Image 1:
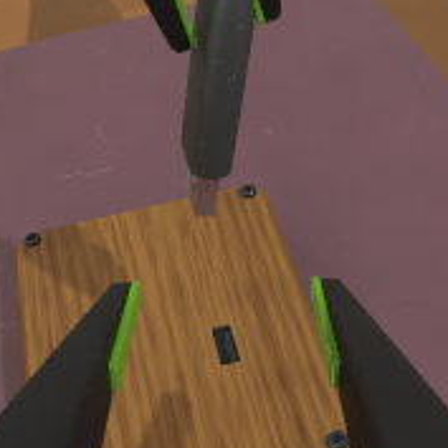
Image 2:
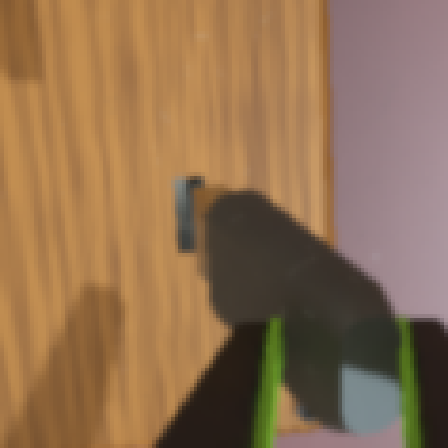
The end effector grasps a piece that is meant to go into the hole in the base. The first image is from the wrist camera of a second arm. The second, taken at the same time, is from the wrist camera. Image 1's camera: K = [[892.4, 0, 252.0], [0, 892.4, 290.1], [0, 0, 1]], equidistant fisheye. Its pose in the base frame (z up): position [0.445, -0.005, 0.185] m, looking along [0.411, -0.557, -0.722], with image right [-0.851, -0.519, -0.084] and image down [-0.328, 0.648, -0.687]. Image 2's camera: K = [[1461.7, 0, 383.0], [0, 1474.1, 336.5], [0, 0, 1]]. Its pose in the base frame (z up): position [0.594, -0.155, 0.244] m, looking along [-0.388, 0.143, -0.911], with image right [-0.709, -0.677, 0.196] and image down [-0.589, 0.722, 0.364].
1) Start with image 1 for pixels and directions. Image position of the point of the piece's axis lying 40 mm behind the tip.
[220, 42]
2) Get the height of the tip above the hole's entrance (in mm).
38.9 mm
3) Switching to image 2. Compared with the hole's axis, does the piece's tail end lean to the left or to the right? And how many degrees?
right, 13°
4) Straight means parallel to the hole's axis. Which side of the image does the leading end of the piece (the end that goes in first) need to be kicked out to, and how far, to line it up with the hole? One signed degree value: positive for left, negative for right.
-13°
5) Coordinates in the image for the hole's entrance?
[191, 215]
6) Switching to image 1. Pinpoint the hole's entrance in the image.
[225, 344]
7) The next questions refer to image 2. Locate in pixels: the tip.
[210, 229]
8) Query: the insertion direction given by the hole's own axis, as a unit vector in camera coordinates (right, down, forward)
[-0.20, -0.36, 0.91]
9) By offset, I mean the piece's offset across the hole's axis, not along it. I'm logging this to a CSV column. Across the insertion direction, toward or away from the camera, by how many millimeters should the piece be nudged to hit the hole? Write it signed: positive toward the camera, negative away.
-9.5
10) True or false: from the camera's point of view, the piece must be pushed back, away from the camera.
True
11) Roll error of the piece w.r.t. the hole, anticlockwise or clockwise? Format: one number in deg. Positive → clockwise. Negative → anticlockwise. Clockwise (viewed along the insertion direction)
0
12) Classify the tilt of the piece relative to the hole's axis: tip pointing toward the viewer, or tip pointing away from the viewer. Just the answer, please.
toward
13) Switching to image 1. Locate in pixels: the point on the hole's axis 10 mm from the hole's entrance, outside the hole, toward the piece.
[221, 317]
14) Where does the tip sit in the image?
[199, 200]
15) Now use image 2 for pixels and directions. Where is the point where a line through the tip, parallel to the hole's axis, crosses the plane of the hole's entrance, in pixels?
[188, 155]
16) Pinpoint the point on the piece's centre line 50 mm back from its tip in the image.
[358, 363]
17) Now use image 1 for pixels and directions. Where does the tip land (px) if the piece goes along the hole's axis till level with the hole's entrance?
[219, 316]
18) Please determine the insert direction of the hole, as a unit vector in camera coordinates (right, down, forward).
[0.08, 0.69, 0.72]
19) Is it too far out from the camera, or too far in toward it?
Too far out from the camera, 9.8 mm.
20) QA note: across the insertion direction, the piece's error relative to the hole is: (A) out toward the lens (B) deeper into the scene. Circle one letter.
B
